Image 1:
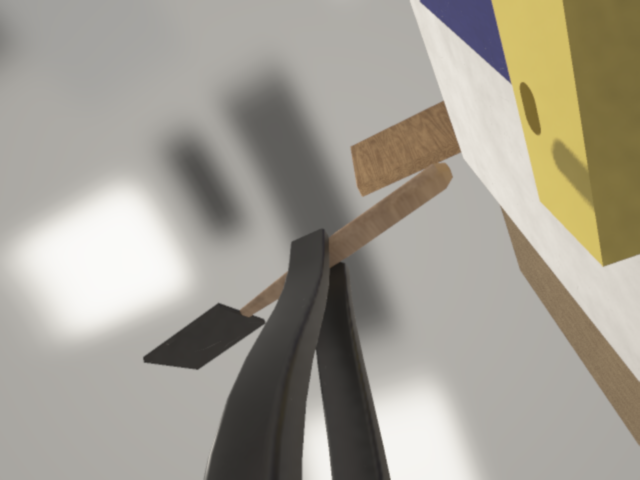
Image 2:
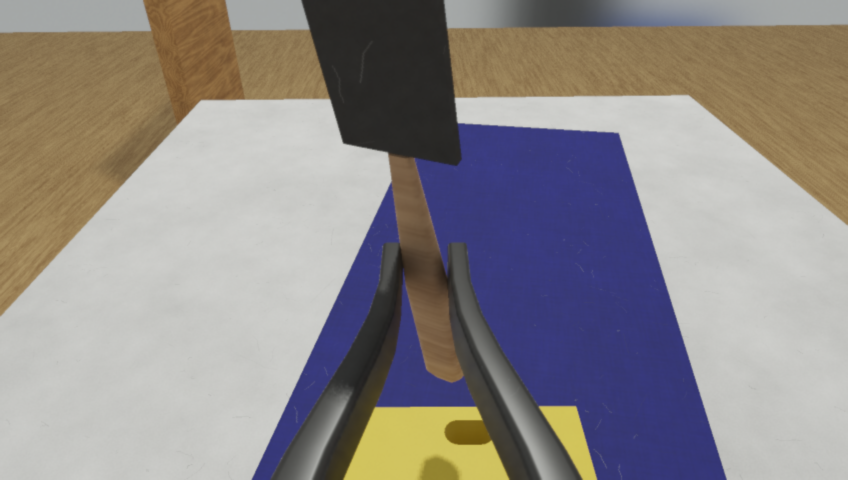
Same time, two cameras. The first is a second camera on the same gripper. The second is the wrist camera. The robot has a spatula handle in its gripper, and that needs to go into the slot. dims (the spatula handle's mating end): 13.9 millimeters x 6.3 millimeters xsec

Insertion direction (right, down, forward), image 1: [0.89, -0.39, -0.26]
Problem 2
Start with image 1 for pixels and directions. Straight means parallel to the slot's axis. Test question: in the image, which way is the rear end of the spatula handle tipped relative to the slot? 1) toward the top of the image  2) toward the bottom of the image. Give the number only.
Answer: 2
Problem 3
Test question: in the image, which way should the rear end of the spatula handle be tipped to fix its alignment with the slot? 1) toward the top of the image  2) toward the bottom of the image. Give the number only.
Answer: 1
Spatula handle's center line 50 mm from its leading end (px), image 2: [426, 281]
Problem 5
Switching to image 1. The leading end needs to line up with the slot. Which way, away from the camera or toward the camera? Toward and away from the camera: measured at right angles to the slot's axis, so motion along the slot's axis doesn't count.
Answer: Toward
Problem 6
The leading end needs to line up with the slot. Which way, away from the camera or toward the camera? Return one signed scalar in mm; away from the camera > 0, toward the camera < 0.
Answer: -5.7
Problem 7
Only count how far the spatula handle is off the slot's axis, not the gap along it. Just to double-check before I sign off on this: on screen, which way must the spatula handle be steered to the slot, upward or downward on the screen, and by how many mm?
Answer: Upward, 7.3 mm
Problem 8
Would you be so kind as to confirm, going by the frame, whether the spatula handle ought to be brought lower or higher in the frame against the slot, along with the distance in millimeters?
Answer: Higher, 7.3 mm
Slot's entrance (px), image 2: [469, 432]
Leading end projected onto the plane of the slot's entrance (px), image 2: [444, 428]
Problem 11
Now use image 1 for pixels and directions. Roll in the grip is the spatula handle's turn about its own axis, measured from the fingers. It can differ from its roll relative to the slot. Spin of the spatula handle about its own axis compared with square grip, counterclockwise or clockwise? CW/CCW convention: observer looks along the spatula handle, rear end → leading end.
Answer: Clockwise
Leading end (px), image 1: [448, 170]
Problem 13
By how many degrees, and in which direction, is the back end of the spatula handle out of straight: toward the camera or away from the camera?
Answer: 5°, toward the camera
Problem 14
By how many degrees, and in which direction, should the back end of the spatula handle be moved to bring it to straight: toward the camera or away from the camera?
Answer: 5°, away from the camera
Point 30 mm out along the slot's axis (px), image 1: [440, 150]
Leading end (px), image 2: [446, 375]
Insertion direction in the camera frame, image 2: [0.01, 0.83, 0.56]
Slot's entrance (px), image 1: [530, 109]
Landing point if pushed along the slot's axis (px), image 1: [533, 132]
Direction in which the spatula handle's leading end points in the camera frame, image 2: [0.14, 0.71, 0.69]
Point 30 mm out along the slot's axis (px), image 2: [472, 377]
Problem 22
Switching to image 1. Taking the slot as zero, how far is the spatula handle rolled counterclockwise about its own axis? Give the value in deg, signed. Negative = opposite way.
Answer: -28
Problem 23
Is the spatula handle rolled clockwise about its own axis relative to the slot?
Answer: Yes
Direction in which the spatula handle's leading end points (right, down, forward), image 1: [0.80, -0.57, -0.18]
